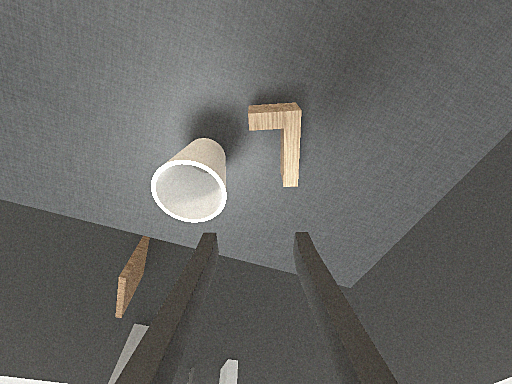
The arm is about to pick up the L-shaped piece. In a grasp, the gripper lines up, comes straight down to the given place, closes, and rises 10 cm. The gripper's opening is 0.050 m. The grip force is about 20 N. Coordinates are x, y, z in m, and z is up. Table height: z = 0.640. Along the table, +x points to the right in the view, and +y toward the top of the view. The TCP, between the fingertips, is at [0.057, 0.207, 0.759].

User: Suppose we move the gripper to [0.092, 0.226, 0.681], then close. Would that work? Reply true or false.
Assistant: false
